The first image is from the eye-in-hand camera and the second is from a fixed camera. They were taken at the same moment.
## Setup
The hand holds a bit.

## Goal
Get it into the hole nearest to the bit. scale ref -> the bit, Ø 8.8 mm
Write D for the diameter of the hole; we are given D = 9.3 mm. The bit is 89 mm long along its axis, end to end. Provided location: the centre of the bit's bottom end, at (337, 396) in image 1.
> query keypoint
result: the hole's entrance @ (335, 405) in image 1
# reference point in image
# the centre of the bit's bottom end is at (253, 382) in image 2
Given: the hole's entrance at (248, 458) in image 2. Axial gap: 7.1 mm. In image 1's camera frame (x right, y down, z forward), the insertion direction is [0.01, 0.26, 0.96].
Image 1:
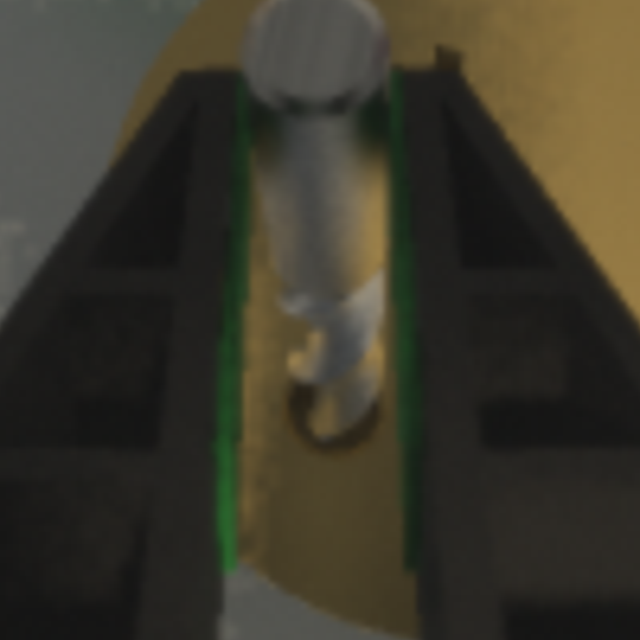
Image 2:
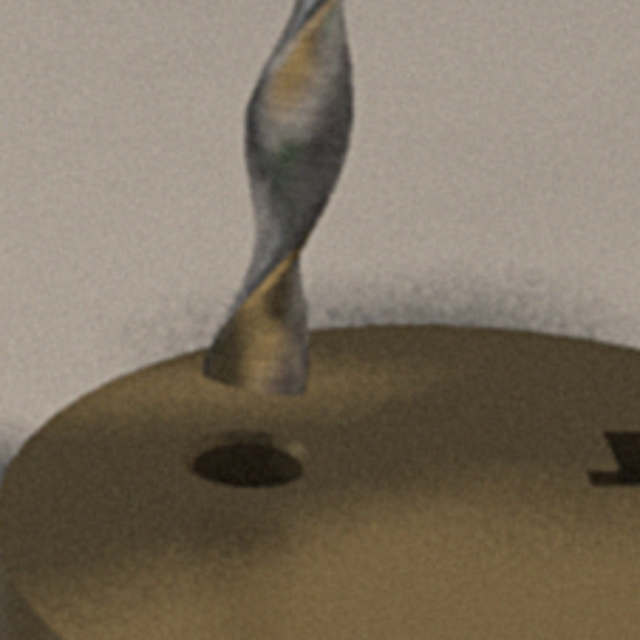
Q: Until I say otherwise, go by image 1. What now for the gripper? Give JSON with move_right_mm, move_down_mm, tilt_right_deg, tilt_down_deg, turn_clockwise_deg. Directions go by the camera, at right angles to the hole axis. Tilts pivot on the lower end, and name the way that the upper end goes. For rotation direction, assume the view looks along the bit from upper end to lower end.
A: {"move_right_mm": -0.2, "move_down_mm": 0.0, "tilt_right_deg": 1, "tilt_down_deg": 7, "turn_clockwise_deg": 0}
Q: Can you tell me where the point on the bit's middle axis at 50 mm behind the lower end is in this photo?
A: (327, 244)
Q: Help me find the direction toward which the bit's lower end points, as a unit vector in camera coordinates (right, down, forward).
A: [0.02, 0.37, 0.93]
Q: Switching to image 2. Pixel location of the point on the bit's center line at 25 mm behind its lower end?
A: (303, 97)
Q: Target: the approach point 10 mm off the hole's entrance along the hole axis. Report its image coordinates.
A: (254, 349)
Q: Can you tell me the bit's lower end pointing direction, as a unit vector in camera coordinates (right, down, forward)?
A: [-0.18, 0.93, 0.31]
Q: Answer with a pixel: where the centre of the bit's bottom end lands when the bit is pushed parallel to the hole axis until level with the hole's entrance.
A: (249, 459)
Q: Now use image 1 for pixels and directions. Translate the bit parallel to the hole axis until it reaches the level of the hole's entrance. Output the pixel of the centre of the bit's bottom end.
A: (337, 405)
